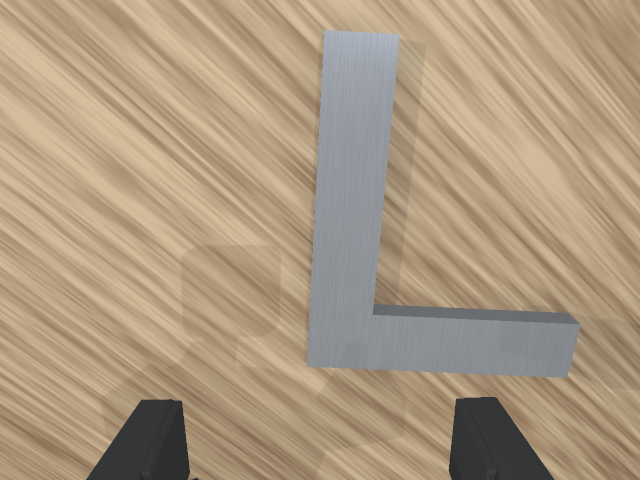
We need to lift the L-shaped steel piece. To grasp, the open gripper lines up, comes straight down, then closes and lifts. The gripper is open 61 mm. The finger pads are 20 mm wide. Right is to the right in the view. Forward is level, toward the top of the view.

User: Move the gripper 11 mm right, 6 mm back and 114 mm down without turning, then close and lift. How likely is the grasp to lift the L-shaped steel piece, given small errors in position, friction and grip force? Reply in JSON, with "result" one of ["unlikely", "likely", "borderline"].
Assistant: {"result": "borderline"}
